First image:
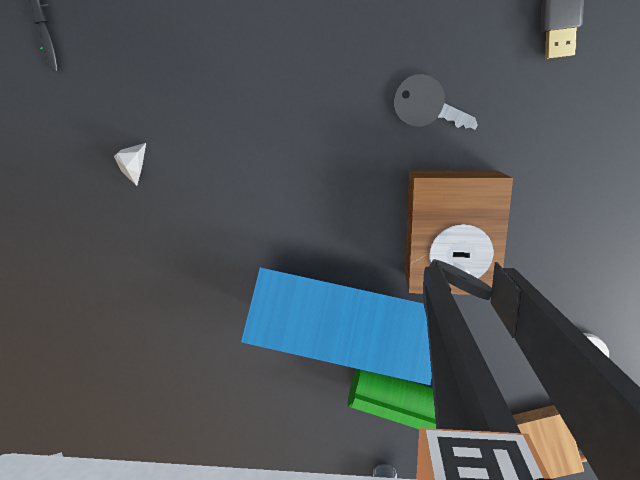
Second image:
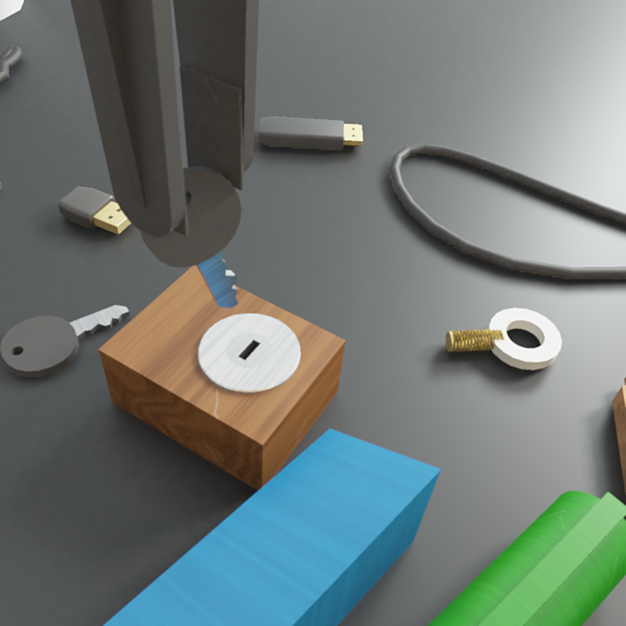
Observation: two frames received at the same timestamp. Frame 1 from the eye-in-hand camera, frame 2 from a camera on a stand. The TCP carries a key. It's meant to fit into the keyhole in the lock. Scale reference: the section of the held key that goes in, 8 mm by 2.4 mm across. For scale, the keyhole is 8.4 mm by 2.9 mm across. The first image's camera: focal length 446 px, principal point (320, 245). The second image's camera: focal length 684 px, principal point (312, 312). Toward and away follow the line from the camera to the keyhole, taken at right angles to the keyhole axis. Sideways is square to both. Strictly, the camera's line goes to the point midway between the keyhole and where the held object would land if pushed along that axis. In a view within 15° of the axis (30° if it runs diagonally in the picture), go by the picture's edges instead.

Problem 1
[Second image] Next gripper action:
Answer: Swing the key's rear end 16° to the right and 2° further from the camera, pivoting on its tip. Twist it 24° anticlockwise, as seen from its rear end. Move the key 4.5 mm to the right and 3.0 mm further from the camera. Then guide it straight in.

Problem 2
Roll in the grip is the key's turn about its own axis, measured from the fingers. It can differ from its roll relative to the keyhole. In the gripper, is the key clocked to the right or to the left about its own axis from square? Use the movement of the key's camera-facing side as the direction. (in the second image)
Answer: Left
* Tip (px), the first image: (460, 267)
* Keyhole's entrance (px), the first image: (461, 254)
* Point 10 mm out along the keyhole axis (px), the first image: (465, 261)
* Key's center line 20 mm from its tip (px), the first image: (460, 274)
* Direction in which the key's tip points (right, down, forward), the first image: [0.30, -0.08, 0.95]
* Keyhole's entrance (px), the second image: (249, 349)
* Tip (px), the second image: (233, 303)
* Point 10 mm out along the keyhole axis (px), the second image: (249, 328)
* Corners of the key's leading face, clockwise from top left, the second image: (227, 303), (234, 298), (238, 303), (231, 308)
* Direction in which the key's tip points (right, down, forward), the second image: [0.22, 0.62, 0.75]
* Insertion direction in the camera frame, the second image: [-0.06, 0.68, 0.73]
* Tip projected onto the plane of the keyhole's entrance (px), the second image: (234, 358)
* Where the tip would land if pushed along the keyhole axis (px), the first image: (451, 251)
